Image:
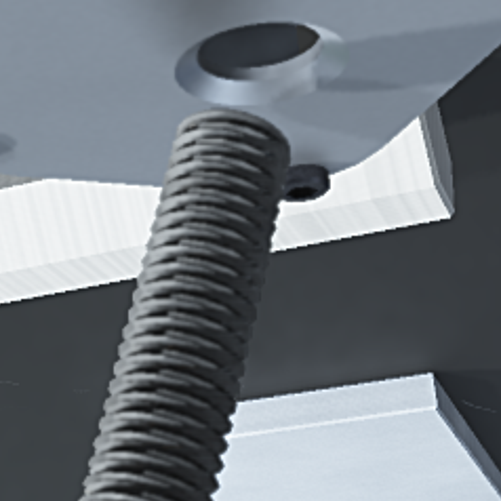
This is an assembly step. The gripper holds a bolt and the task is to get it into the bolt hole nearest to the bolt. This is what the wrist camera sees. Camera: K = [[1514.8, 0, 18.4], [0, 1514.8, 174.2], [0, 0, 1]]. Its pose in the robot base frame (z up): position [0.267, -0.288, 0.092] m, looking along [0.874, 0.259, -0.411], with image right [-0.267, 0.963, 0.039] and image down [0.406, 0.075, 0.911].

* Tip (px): (234, 139)
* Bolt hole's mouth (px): (261, 65)
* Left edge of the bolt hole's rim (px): (198, 73)
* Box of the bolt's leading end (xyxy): [179, 106, 291, 170]
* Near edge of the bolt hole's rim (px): (258, 35)
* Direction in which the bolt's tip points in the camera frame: [0.27, -0.84, 0.48]
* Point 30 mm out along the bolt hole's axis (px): (302, 412)
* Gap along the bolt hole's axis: 0.6 cm
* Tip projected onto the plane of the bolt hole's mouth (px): (228, 80)
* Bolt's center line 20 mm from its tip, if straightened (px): (259, 368)

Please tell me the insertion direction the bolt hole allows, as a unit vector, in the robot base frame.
[0.00, 0.00, -1.00]

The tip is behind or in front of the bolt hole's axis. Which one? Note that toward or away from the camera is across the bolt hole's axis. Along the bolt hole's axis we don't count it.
Behind

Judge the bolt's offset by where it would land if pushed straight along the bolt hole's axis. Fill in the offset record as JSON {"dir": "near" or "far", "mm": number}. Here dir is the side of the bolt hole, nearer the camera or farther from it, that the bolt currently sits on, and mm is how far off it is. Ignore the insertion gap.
{"dir": "far", "mm": 2}

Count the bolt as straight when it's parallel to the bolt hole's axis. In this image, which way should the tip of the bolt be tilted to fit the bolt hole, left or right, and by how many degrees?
Left, 16 degrees

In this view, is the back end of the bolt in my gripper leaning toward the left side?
Yes

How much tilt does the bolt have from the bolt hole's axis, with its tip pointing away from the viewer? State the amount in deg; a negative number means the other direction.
9

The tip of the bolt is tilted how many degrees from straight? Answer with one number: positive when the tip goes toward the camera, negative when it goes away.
-9°

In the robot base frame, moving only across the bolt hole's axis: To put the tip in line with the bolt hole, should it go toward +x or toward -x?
-x

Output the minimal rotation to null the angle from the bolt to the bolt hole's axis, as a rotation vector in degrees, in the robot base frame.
[-19, 0, 0]
